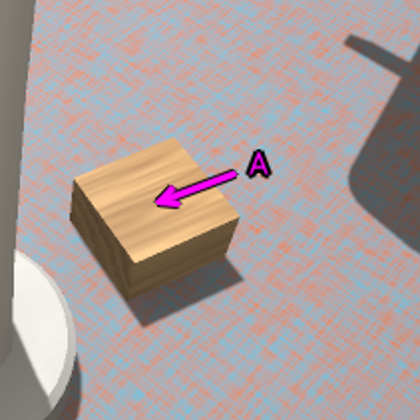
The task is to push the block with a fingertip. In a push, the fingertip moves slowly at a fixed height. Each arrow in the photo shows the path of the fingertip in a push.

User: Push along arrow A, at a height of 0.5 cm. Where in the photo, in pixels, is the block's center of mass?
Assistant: (150, 218)

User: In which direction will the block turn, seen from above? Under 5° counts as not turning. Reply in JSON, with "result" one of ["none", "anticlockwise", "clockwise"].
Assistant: {"result": "anticlockwise"}
